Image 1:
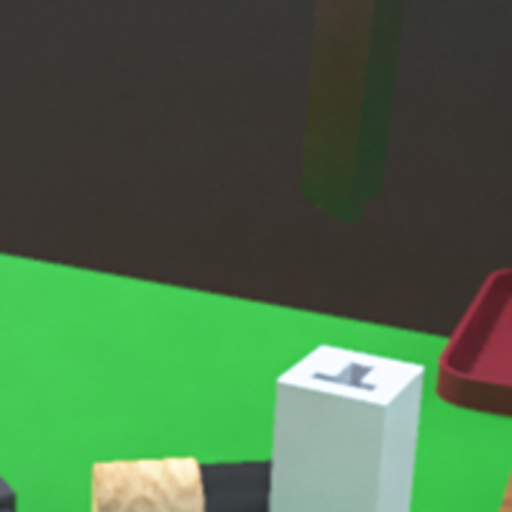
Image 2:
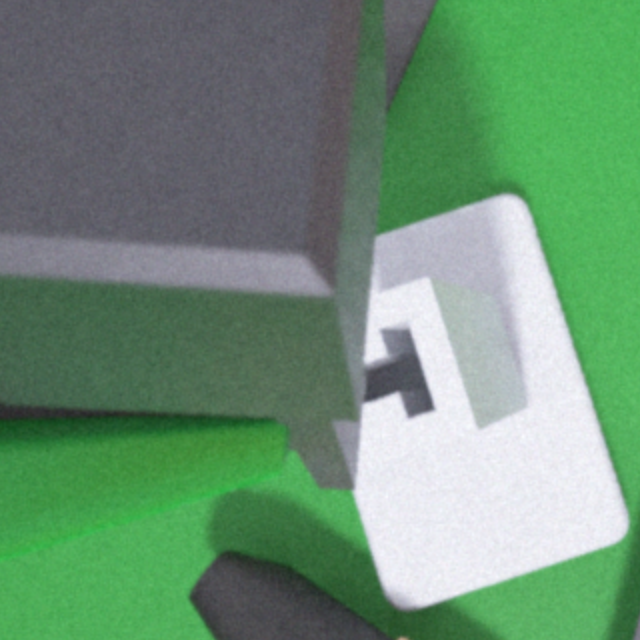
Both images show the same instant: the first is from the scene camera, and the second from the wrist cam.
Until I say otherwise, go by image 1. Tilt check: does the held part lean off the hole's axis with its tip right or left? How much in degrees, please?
Left, 2 degrees
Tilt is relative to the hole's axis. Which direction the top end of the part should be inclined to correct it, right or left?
It should be inclined to the left.
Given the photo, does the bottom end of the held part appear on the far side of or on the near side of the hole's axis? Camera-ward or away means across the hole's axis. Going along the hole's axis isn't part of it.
Far side
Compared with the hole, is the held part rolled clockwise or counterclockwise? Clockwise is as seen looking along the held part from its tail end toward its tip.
Clockwise
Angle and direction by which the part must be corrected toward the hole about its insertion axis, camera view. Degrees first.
21° counterclockwise
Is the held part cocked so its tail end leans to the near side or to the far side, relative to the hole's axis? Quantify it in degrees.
Near side, 18 degrees
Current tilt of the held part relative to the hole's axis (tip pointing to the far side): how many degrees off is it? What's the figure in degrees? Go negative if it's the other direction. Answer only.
18
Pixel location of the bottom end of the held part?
(348, 200)
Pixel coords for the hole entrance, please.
(352, 373)
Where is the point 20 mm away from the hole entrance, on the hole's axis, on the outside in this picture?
(360, 276)
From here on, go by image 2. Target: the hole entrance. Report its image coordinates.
(376, 379)
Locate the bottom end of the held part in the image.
(300, 428)
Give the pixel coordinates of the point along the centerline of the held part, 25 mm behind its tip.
(279, 386)
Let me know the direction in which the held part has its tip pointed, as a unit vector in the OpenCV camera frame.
[-0.18, 0.28, 0.94]
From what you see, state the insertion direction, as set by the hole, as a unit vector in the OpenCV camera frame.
[0.03, 0.07, 1.00]
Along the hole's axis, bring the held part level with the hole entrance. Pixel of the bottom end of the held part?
(377, 410)
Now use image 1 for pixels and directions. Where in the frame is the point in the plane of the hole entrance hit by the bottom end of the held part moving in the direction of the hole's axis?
(335, 367)
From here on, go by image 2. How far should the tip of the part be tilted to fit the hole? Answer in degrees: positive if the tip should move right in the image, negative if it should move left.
+12°
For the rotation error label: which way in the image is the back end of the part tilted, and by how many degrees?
Right, 12°
